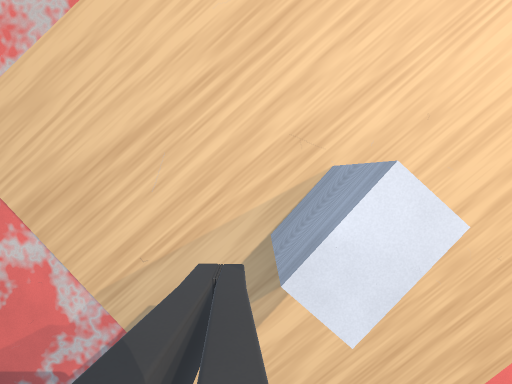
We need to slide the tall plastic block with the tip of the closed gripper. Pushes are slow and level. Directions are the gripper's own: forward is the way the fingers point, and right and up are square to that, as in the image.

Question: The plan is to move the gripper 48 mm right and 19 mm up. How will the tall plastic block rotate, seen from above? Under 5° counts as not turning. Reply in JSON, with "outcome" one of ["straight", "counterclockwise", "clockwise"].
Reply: {"outcome": "straight"}
